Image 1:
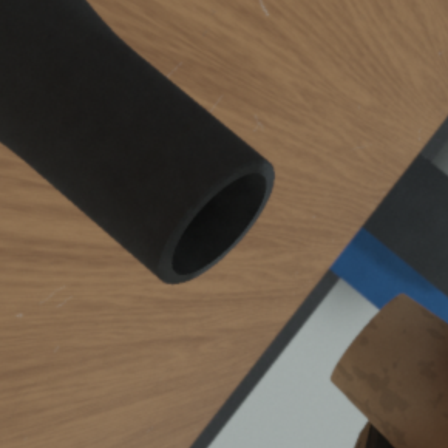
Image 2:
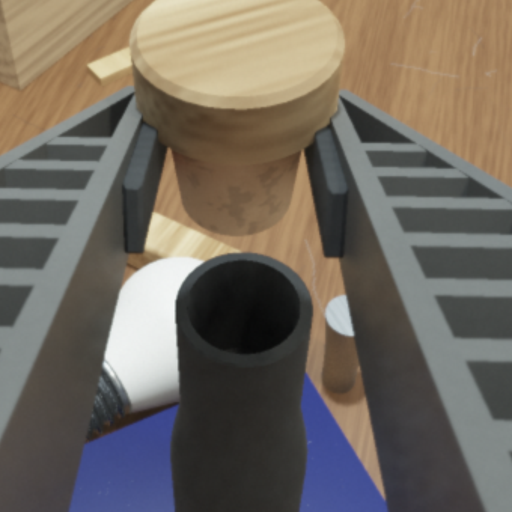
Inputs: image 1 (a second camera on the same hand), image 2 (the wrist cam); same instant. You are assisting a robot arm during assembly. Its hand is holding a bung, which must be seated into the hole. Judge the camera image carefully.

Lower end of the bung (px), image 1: [368, 337]
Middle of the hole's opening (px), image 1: [221, 224]
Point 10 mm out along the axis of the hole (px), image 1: [269, 265]
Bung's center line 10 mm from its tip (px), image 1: [420, 381]
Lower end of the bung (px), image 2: [236, 193]
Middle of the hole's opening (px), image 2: [243, 304]
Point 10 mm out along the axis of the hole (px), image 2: [245, 269]
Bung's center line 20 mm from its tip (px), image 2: [236, 92]
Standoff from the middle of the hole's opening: 28.8 mm
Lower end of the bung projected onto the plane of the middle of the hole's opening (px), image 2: [233, 306]
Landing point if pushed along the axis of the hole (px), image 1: [224, 216]
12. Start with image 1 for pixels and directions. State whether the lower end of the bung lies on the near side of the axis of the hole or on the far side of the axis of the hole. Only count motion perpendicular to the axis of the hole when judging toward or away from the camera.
Near side
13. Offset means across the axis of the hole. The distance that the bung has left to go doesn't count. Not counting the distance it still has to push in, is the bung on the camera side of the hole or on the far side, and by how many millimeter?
On the camera side, 1.2 mm.
